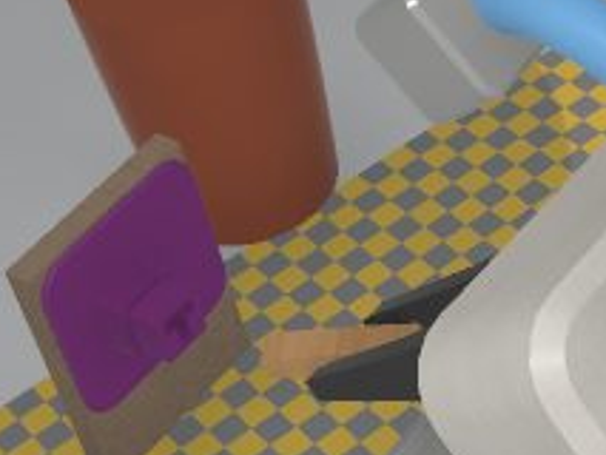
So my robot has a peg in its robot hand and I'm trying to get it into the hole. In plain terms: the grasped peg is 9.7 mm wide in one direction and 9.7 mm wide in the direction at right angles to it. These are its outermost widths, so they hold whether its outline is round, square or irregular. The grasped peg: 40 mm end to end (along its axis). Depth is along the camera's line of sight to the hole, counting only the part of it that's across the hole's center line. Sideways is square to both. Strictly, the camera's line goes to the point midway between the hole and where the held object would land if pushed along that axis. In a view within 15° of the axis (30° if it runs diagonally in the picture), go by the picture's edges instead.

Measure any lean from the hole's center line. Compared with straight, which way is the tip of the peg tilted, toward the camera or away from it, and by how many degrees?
Toward the camera, 17°
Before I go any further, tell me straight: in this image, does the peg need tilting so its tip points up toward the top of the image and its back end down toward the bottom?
Yes
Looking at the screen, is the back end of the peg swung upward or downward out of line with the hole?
upward
